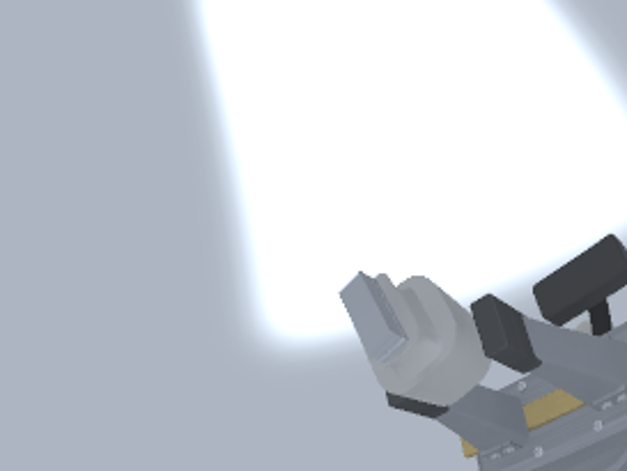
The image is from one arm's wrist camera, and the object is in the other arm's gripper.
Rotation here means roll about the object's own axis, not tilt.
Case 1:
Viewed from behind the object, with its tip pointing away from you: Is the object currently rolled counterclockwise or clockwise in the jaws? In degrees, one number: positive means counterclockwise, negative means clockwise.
-14
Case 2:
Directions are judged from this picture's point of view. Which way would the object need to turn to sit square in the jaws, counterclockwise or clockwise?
clockwise
